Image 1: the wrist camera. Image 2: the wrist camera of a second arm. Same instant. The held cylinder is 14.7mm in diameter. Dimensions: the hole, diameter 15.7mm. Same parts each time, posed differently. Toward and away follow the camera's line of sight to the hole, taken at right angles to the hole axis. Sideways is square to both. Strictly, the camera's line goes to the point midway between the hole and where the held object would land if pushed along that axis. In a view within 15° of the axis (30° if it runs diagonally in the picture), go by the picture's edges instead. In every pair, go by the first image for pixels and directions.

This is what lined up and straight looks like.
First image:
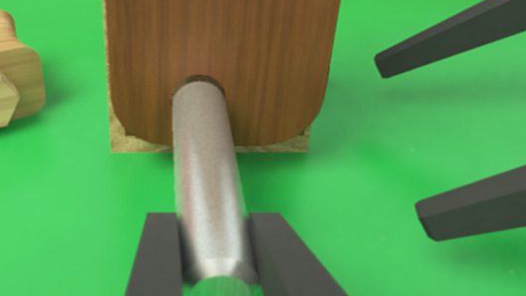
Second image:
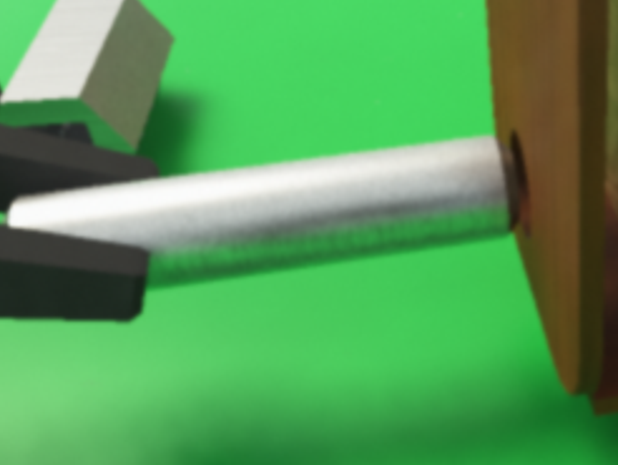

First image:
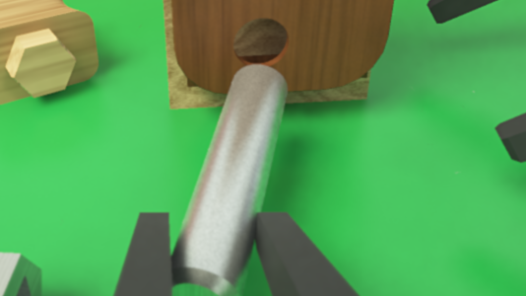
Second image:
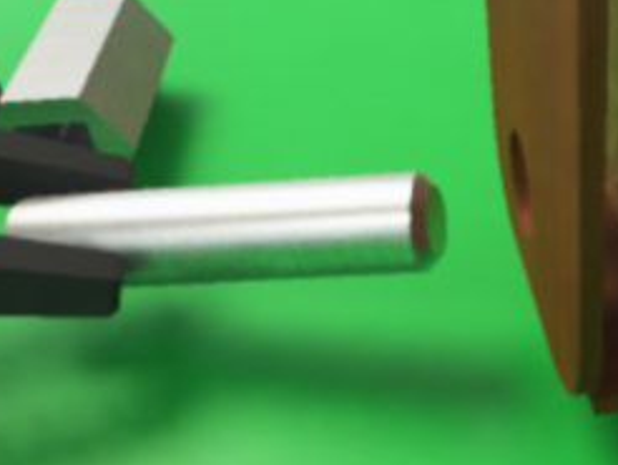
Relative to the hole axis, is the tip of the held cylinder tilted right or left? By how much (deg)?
20° right
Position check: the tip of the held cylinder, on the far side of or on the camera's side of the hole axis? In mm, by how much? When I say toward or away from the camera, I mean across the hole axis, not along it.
5 mm to the far side
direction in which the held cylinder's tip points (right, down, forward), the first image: [0.31, -0.60, 0.74]

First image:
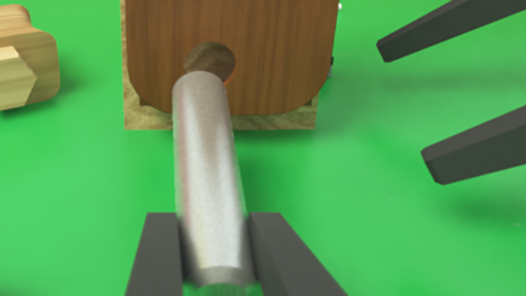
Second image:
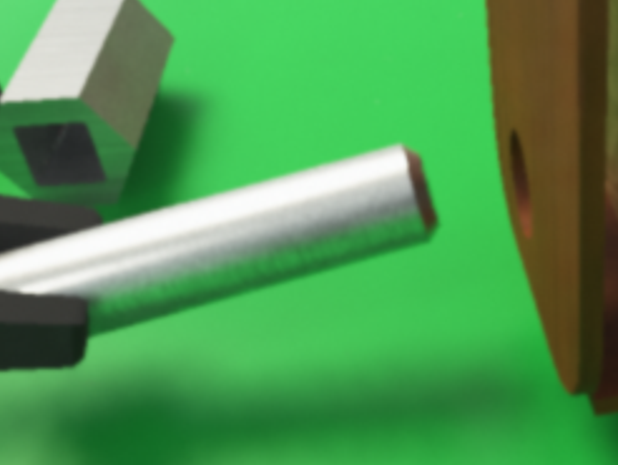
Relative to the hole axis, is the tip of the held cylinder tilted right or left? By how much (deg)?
2° right
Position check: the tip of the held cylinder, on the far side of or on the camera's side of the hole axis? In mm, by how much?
1 mm to the far side
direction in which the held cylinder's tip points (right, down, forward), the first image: [0.00, -0.56, 0.83]

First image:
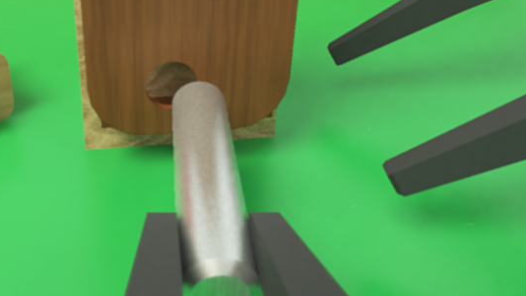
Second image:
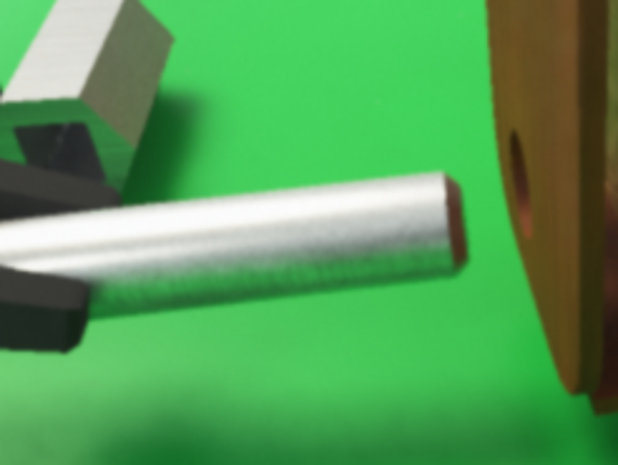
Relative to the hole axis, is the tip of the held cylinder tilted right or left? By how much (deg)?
7° right
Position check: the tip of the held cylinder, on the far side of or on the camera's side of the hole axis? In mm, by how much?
3 mm to the far side
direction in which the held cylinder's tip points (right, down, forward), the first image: [0.00, -0.49, 0.87]

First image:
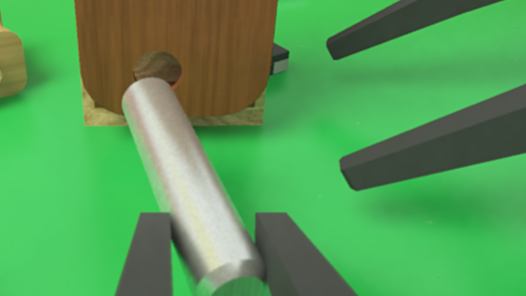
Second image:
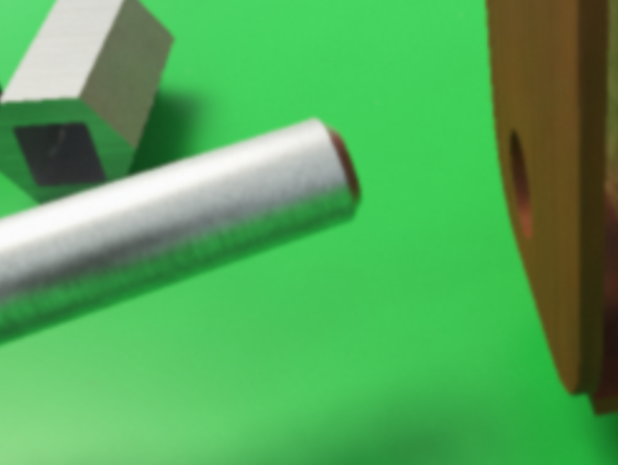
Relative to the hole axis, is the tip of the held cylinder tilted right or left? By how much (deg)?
15° left
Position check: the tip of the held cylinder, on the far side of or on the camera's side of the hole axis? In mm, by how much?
5 mm to the camera's side
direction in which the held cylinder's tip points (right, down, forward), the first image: [-0.26, -0.52, 0.82]

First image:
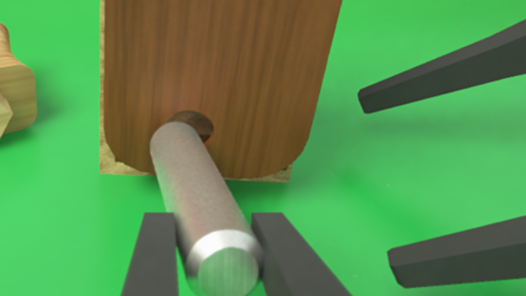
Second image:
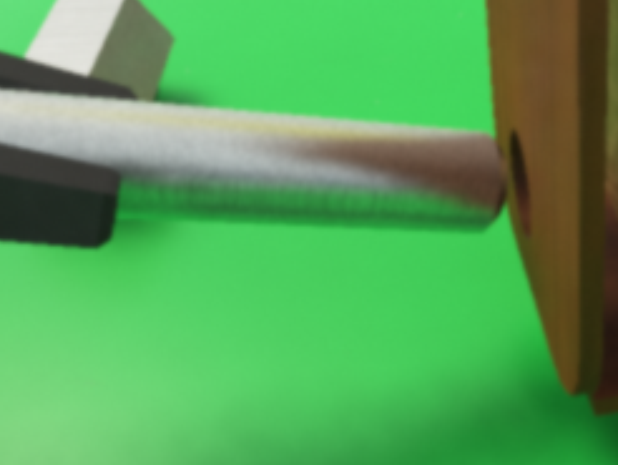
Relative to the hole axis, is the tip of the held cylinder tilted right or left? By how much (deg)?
8° left
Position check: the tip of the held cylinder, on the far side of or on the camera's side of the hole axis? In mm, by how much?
2 mm to the far side
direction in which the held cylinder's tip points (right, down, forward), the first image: [-0.11, -0.24, 0.97]
